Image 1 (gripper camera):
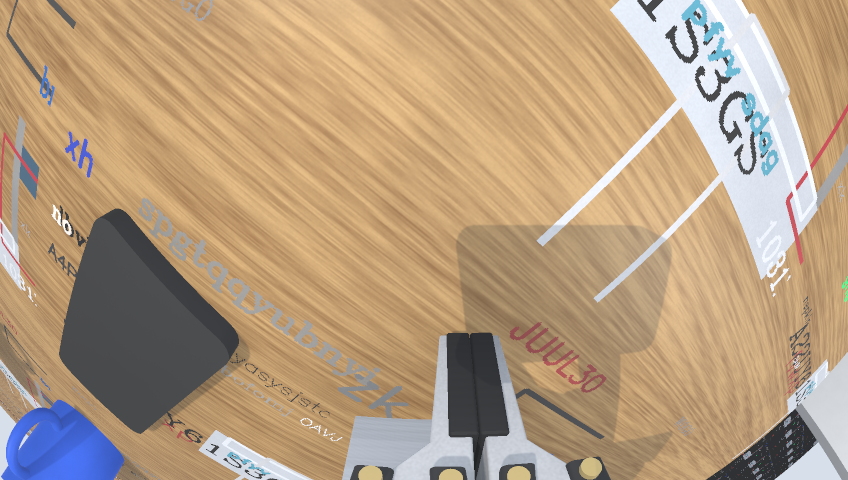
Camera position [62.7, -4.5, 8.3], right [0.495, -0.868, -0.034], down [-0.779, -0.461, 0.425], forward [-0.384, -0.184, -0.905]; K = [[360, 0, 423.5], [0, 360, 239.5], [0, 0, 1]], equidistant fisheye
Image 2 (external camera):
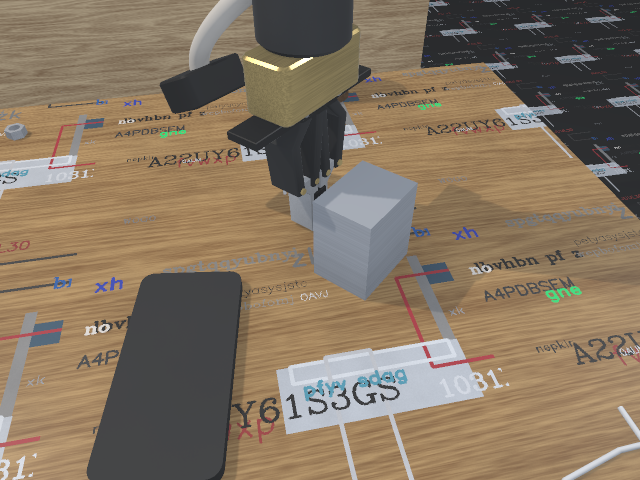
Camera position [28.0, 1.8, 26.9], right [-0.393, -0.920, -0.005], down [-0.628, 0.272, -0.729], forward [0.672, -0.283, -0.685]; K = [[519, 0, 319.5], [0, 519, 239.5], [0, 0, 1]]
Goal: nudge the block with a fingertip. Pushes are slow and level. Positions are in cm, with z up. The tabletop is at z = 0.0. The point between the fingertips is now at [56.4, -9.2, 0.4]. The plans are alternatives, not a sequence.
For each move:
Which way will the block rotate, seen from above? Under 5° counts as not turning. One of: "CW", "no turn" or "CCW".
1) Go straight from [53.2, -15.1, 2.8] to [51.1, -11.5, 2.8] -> no turn
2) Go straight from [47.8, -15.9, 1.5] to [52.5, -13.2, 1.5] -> CCW
